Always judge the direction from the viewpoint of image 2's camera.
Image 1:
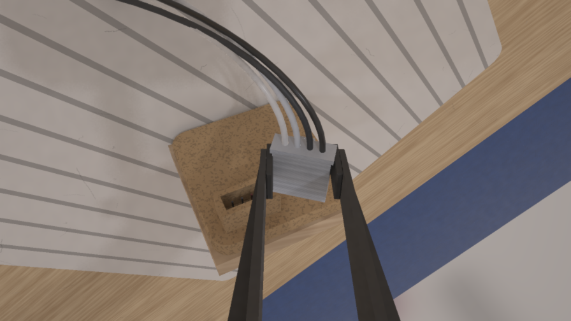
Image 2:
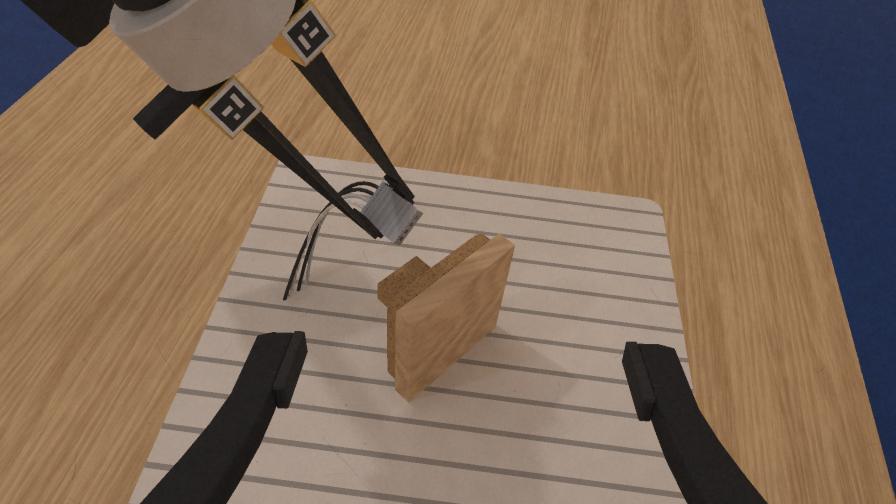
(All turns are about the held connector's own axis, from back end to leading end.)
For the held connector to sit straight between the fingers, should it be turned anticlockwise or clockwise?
clockwise
